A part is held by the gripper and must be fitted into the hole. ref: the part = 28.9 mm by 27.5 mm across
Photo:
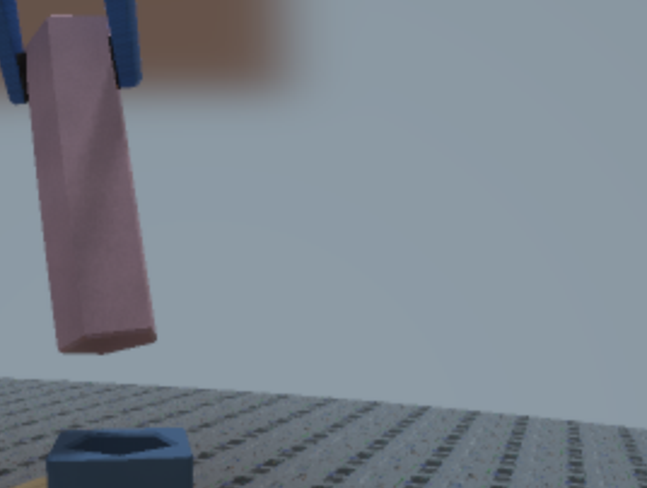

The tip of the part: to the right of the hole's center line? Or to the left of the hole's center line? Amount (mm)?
Left, 1.8 mm

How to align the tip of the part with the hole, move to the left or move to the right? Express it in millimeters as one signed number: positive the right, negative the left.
1.8

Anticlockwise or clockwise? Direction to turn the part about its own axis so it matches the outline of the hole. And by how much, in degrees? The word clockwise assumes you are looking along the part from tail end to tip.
Anticlockwise, 23°

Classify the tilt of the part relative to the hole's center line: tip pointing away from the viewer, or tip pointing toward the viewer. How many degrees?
Toward, 15°

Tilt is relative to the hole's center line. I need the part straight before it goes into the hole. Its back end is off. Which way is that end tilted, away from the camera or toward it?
Away from the camera.

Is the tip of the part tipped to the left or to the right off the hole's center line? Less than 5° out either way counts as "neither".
Right

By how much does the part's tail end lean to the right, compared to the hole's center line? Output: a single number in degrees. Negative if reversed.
-7

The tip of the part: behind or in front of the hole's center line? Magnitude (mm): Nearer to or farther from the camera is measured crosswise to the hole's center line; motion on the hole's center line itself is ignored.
Can't tell exactly from this view: somewhere between 3.0 mm in front and 10.0 mm behind. A closer look or another angle would help.

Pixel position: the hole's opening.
(120, 442)

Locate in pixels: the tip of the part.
(111, 344)

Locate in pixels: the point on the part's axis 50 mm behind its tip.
(88, 180)

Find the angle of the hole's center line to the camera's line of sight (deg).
78°

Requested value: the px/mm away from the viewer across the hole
0.7

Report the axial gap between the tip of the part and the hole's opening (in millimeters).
26.5 mm

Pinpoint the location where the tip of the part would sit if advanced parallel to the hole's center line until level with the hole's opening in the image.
(114, 438)

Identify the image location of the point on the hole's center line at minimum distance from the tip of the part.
(118, 346)

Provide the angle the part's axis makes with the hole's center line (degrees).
17°
